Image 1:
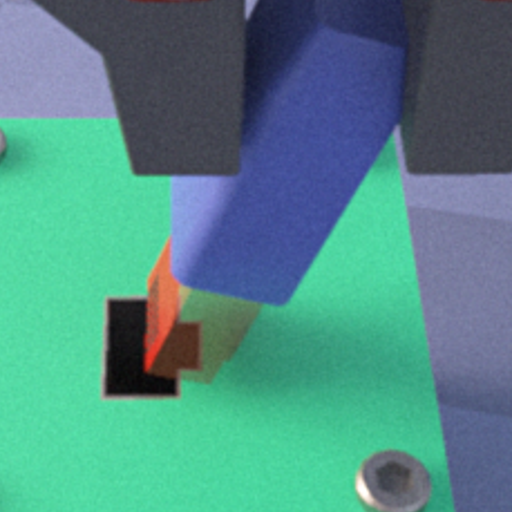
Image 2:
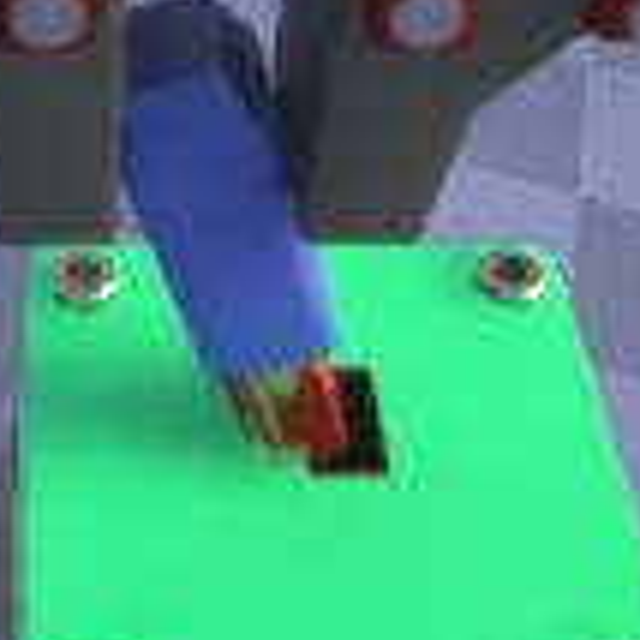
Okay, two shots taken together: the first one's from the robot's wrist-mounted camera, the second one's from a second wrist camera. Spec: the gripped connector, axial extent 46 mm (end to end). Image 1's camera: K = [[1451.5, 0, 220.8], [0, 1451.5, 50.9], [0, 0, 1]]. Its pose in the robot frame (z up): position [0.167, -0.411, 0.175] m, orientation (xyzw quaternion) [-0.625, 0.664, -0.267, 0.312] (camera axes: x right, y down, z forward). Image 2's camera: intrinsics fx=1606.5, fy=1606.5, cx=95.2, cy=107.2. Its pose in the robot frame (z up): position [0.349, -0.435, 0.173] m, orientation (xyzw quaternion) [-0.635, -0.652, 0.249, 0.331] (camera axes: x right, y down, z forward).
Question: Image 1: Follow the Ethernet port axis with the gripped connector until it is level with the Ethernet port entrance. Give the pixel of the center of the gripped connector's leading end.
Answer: (177, 343)
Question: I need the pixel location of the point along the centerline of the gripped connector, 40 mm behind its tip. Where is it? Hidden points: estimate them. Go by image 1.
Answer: (329, 51)
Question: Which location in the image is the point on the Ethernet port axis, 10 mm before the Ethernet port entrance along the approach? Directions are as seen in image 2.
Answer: (355, 350)
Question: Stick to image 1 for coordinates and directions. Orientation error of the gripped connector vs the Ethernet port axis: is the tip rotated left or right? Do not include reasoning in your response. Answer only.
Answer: Left
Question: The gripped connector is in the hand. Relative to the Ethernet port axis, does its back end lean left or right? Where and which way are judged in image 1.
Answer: Right
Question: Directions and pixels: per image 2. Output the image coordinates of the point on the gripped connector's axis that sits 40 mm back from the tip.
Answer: (188, 100)
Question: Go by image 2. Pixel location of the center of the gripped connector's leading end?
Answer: (304, 411)
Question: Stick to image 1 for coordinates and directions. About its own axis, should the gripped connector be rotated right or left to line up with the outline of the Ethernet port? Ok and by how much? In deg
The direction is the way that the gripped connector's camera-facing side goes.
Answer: 0.0°
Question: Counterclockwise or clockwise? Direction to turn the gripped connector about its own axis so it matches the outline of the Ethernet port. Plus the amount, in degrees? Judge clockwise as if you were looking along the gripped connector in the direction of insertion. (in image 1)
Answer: 0.0°
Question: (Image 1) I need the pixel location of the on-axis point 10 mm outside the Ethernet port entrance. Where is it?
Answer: (139, 282)
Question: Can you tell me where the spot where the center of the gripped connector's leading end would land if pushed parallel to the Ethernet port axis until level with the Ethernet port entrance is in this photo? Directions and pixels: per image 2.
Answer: (302, 423)
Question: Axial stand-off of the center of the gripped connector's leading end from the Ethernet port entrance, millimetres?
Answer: 1.8 mm
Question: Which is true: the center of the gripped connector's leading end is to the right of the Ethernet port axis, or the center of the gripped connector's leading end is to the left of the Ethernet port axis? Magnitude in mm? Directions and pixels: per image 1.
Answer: Right, 3.7 mm
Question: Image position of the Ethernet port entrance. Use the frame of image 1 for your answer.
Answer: (141, 346)
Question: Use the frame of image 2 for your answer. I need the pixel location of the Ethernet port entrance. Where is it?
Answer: (341, 420)
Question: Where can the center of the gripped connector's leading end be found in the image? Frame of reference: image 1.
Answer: (177, 332)
